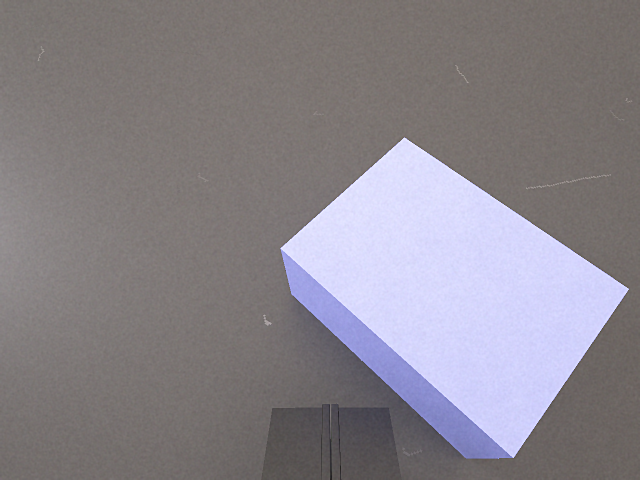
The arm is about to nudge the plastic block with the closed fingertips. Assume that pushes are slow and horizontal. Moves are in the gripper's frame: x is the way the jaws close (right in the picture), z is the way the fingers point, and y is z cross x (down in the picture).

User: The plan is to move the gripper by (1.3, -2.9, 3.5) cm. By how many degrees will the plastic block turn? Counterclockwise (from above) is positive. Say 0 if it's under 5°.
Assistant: -39

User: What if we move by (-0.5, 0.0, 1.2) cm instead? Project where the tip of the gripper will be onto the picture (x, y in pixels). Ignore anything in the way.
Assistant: (310, 390)
